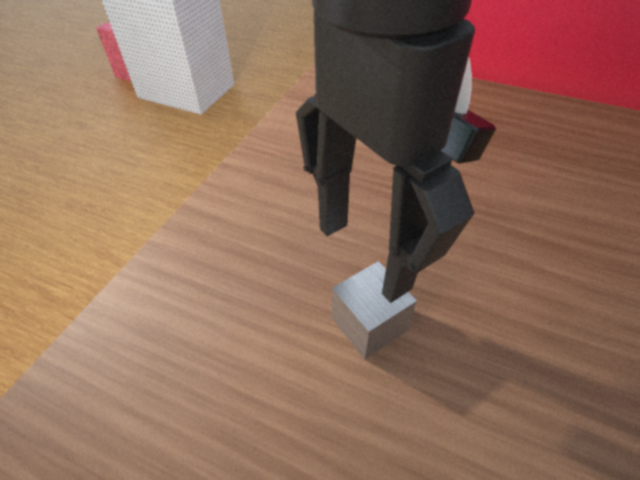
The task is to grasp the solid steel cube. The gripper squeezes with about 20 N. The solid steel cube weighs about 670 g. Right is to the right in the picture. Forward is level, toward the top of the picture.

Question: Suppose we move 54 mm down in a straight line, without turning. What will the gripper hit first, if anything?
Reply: The solid steel cube
